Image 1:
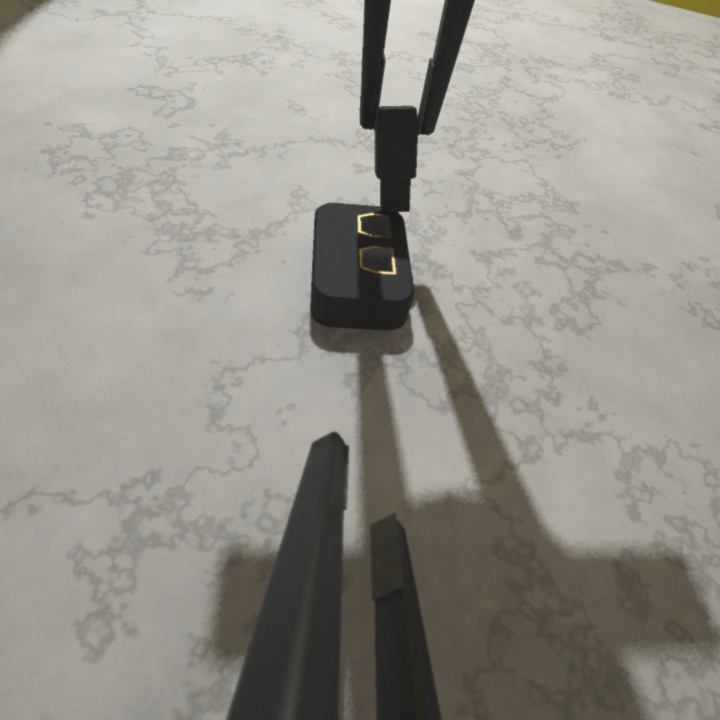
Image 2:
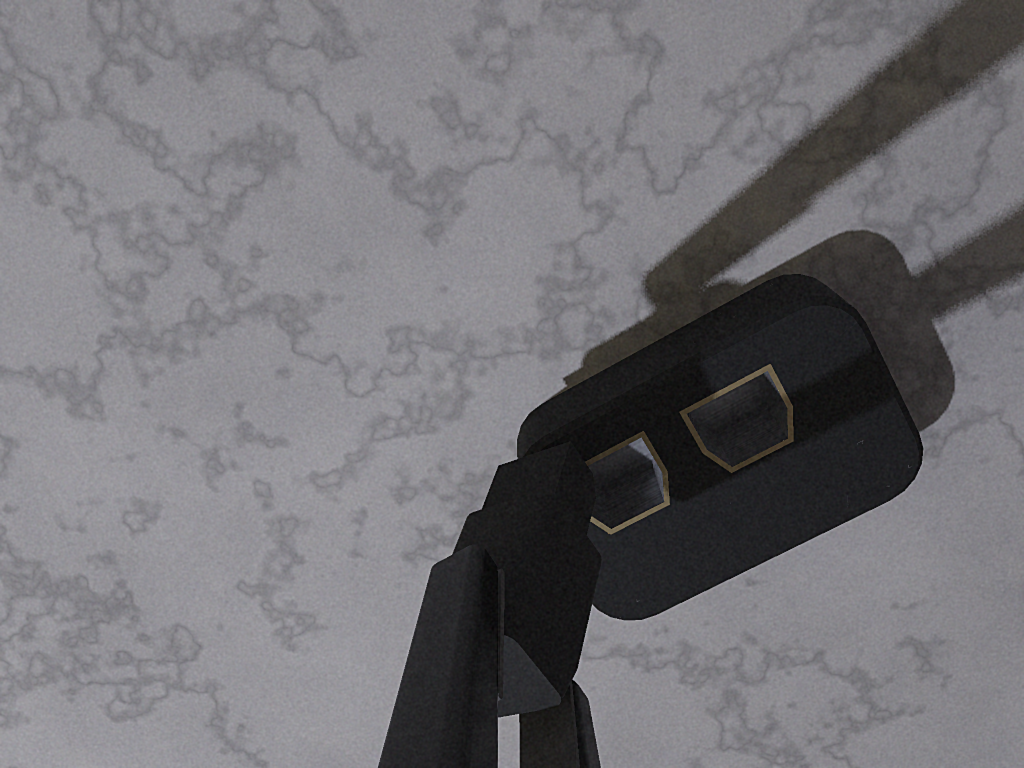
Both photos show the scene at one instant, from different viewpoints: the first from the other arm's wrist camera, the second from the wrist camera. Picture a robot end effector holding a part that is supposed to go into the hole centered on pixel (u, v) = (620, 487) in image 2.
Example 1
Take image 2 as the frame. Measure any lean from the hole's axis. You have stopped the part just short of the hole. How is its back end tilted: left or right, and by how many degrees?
Left, 16°

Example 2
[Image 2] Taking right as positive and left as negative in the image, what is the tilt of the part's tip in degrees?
16°

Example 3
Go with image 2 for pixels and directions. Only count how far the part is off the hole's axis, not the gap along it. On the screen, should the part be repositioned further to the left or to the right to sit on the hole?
It should be repositioned further to the right.

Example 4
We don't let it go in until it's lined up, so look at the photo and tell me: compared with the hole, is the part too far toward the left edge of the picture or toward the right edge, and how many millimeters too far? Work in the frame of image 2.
Toward the left edge, 12 mm

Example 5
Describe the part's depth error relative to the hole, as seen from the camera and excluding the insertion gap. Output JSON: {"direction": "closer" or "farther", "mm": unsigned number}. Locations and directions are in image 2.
{"direction": "closer", "mm": 6}

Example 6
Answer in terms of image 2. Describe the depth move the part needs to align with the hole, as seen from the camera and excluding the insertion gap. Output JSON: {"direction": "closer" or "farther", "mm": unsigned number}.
{"direction": "farther", "mm": 6}

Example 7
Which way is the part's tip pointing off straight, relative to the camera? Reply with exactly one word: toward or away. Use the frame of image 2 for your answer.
toward
